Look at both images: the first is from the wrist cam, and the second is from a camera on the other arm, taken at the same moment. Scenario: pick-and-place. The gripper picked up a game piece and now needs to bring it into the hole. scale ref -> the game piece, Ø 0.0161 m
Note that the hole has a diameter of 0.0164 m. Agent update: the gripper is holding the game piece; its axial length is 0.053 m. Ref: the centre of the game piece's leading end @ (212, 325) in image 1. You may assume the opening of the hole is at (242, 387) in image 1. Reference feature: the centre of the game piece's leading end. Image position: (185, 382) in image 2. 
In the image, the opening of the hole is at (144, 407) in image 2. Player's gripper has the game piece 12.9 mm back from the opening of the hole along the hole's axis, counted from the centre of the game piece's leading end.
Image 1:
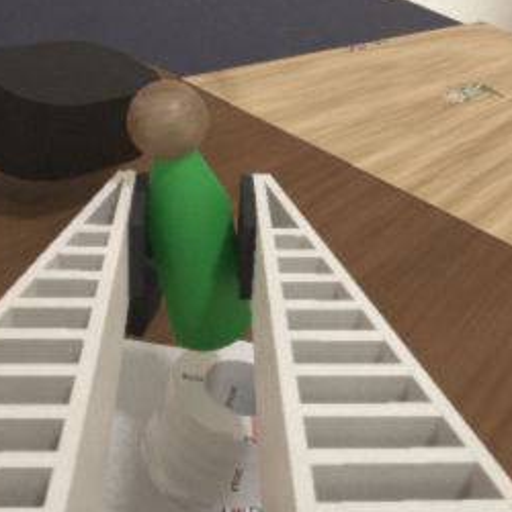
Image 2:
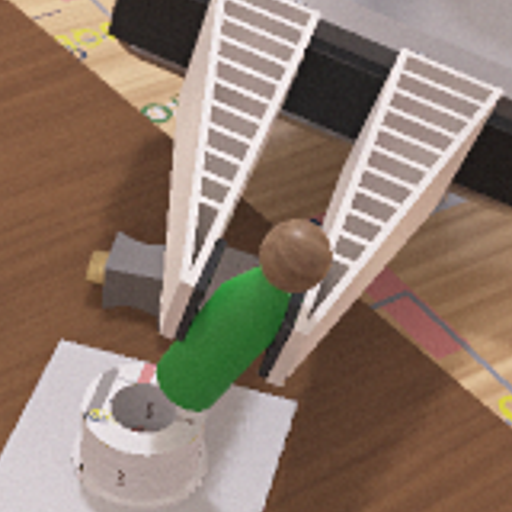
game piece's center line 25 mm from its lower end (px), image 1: (189, 220)
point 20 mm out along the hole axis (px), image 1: (268, 307)
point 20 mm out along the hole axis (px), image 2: (149, 347)
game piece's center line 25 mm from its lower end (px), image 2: (241, 318)
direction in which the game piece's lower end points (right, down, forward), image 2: [-0.41, 0.48, 0.78]
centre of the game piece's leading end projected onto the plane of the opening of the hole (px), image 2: (181, 420)
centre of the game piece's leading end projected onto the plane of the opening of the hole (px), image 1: (197, 376)
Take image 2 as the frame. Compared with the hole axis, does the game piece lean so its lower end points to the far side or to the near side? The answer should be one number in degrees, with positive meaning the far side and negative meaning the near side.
5
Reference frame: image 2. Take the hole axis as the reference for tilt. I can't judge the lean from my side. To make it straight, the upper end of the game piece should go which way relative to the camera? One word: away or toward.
away
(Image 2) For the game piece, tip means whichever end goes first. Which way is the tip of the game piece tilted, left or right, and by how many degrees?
Left, 24 degrees
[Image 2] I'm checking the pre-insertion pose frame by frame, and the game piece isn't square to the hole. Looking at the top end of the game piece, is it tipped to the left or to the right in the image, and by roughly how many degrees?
To the right, about 24°
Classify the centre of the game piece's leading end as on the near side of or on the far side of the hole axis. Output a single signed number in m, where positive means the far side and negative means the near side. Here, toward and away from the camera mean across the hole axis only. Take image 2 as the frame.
-0.0030
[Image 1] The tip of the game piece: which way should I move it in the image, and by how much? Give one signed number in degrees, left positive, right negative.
23°
